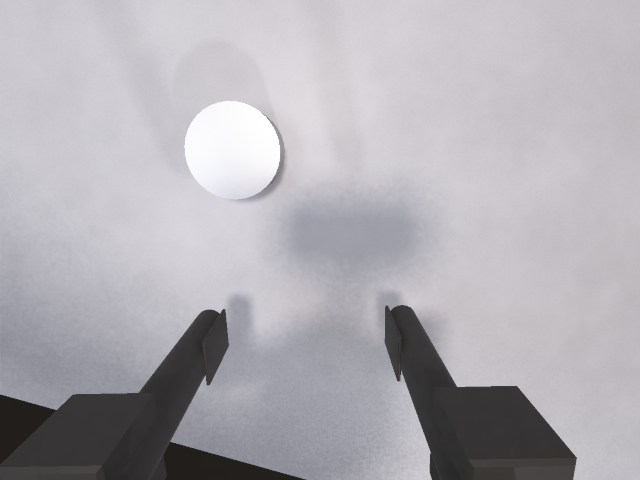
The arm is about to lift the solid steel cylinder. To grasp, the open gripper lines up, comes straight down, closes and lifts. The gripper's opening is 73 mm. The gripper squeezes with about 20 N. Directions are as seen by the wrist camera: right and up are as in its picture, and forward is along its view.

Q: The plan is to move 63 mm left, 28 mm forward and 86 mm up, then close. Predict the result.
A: A finger hits the solid steel cylinder on the way in.
